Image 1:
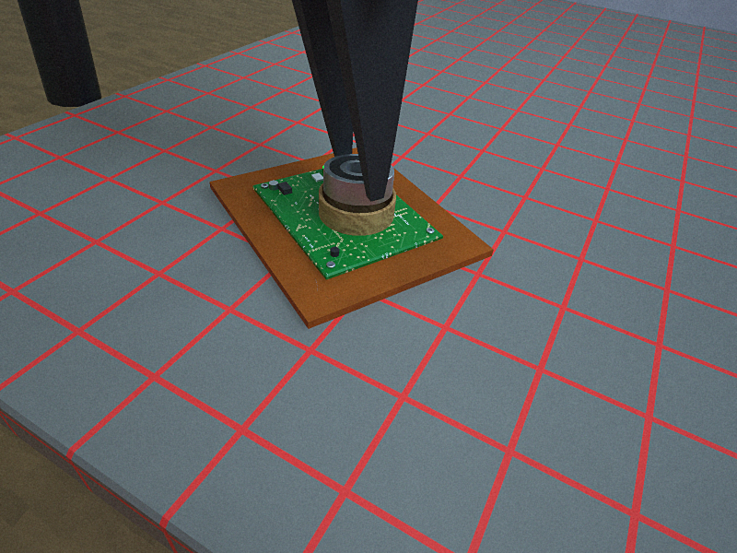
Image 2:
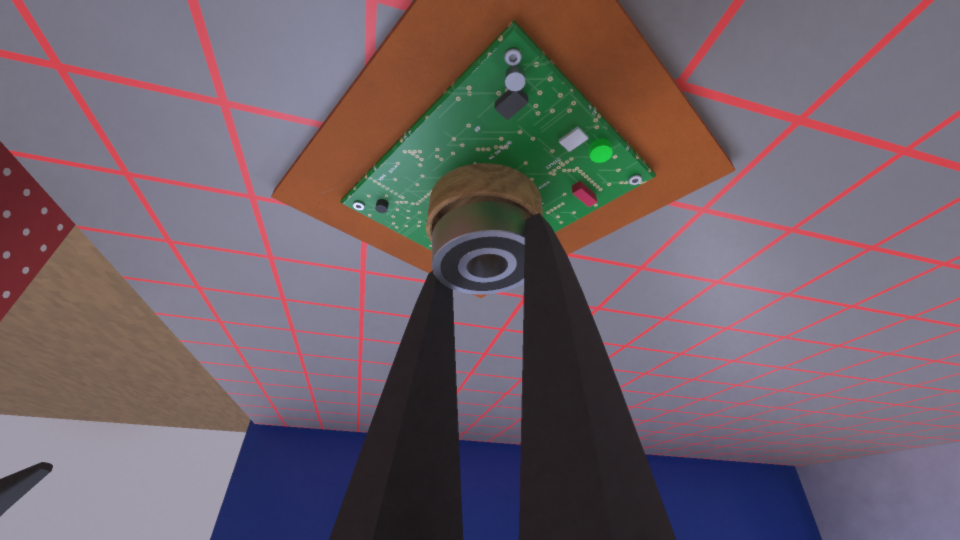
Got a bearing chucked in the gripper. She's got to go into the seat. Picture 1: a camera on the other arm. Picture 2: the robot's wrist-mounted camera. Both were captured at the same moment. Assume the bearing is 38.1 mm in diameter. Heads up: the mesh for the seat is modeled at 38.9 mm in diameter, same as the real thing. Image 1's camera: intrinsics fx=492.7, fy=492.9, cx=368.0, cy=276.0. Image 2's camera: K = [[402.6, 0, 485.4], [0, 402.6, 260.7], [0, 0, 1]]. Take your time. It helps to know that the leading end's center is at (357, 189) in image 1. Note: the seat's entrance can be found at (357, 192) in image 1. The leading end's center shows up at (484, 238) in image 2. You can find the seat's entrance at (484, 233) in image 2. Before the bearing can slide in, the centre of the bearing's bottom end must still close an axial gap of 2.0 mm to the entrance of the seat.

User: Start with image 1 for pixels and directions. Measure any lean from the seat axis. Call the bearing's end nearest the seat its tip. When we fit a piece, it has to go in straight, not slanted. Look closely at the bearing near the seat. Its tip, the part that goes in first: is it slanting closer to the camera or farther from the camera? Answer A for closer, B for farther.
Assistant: A
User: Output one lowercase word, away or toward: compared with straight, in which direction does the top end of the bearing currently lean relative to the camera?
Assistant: away
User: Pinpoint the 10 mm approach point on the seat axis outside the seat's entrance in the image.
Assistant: (358, 176)
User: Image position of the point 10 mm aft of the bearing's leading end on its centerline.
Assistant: (358, 172)
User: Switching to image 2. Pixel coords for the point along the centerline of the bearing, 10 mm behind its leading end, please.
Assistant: (486, 260)
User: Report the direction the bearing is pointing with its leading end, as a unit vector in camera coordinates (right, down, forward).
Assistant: [-0.08, -0.81, 0.58]
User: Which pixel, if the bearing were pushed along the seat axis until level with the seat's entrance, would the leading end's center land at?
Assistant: (484, 233)
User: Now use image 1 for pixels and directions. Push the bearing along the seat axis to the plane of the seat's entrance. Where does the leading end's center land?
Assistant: (357, 192)
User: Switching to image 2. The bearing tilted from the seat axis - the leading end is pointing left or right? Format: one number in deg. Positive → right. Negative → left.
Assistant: -6
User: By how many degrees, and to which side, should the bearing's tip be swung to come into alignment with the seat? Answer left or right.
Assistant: 6 degrees, right
